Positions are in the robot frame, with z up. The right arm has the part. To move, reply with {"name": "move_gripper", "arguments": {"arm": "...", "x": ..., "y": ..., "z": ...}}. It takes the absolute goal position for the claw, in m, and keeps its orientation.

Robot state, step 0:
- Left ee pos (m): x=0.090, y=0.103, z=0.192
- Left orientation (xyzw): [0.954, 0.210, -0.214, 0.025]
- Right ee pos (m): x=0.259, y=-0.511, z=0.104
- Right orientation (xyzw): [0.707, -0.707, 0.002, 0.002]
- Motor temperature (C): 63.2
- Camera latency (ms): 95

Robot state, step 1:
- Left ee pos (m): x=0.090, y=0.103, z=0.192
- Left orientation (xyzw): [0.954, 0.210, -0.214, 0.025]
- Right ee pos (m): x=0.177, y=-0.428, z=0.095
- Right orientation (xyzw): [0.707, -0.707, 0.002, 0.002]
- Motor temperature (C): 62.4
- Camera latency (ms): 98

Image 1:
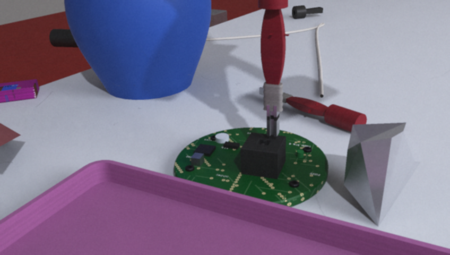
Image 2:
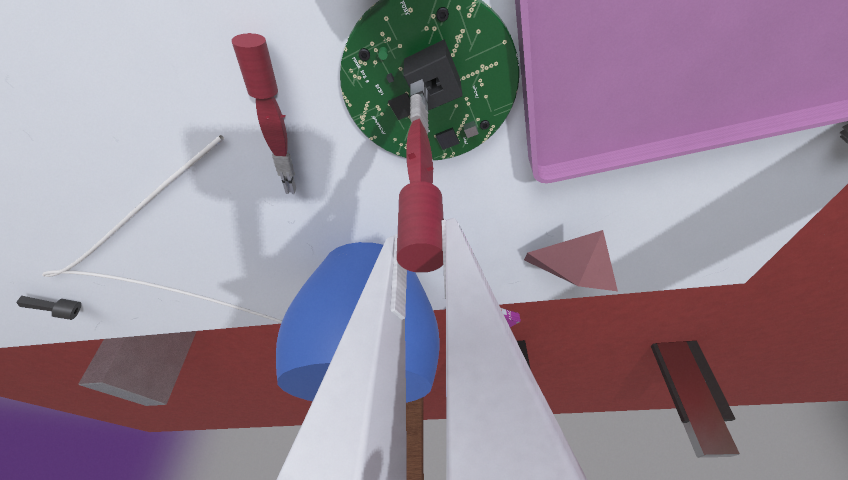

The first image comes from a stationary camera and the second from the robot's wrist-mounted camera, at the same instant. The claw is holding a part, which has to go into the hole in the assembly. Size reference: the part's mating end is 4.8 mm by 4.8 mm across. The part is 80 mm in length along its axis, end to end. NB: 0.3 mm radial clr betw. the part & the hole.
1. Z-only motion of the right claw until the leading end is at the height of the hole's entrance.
{"name": "move_gripper", "arguments": {"arm": "right", "x": 0.177, "y": -0.428, "z": 0.093}}
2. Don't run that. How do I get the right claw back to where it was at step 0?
{"name": "move_gripper", "arguments": {"arm": "right", "x": 0.259, "y": -0.511, "z": 0.104}}
